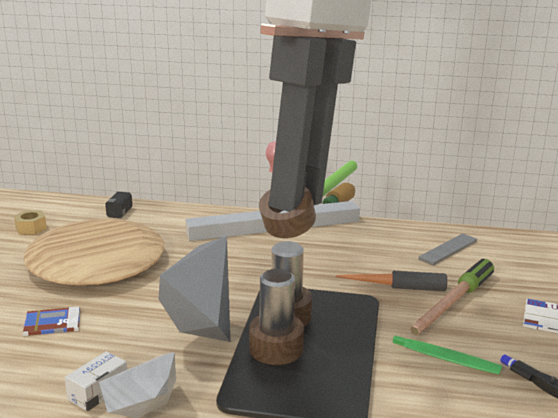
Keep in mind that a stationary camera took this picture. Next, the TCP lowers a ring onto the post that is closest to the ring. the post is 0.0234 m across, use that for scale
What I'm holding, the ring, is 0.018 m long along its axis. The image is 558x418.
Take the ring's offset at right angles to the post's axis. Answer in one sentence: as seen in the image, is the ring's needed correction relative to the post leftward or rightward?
Its needed correction is leftward.
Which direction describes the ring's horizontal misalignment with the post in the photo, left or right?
Right
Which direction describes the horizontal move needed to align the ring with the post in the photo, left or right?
Left
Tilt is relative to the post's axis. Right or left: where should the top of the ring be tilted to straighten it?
right
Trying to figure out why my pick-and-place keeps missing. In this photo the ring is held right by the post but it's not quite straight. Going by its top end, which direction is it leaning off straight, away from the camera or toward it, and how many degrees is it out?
Toward the camera, 18°
